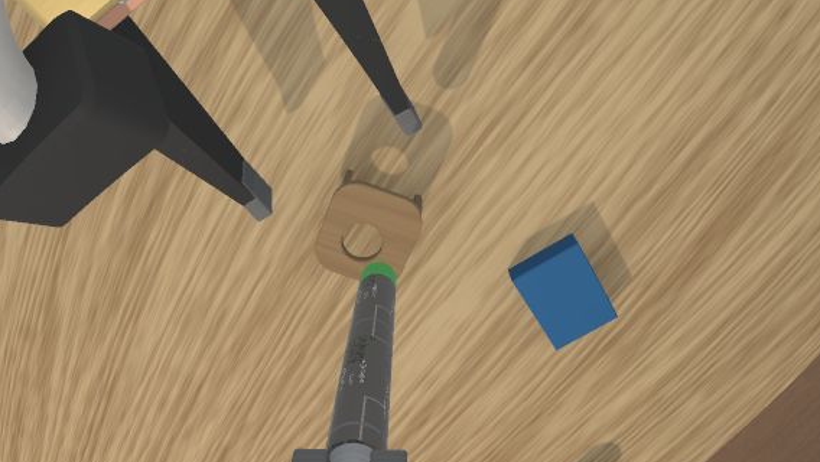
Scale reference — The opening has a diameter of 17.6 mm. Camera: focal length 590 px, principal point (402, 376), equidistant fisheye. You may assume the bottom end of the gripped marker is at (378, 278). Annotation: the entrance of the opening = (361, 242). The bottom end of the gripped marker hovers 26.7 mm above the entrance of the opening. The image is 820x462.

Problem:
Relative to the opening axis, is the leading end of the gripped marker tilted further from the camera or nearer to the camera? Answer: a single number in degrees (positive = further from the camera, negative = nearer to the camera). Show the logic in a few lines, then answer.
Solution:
Leading end at (378, 278)
50 mm back along its center line: (371, 334)
If it were straight, that would be at (371, 347)
The difference has a component of 12.8 px nearer to the camera
At about 2.65 px/mm, that's 12.8 / 2.65 = 4.8 mm
Its rear end leans asin(4.8 / 50) = 6° that way, so its leading end points further from the camera
Answer: 6

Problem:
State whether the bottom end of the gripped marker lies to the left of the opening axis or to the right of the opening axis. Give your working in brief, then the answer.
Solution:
Leading end at (378, 278), opening at (361, 242)
Gap along the axis ≈ 26.7 mm
Pushed straight in, it lands at (381, 250)
Its miss has a component of 20.6 px to the right
Scale that way ≈ 2.32 px/mm
Offset = 20.6 / 2.32 = 8.9 mm
Answer: Right

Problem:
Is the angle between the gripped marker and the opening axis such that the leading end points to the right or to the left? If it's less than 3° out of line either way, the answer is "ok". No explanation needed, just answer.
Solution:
ok

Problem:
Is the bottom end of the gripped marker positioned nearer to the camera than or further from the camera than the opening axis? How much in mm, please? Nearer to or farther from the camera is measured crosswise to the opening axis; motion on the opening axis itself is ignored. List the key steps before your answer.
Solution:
Leading end at (378, 278), opening at (361, 242)
Gap along the axis ≈ 26.7 mm
Pushed straight in, it lands at (381, 250)
Its miss has a component of 5.3 px further from the camera
Scale that way ≈ 2.12 px/mm
Offset = 5.3 / 2.12 = 2.5 mm
Answer: Further, 2.5 mm

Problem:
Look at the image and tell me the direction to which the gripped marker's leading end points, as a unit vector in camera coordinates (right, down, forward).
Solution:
[0.01, -0.50, 0.86]
